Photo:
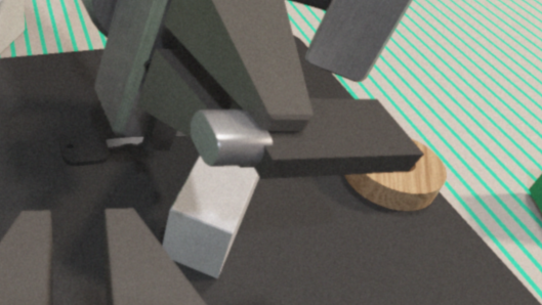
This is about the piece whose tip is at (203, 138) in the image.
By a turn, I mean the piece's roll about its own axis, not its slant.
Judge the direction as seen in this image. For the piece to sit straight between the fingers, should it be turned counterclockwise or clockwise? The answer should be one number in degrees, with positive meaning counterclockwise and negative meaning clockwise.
5
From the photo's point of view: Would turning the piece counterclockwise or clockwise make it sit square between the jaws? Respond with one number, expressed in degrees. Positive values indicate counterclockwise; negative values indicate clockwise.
5
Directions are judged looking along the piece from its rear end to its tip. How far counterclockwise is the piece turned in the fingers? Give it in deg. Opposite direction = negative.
5
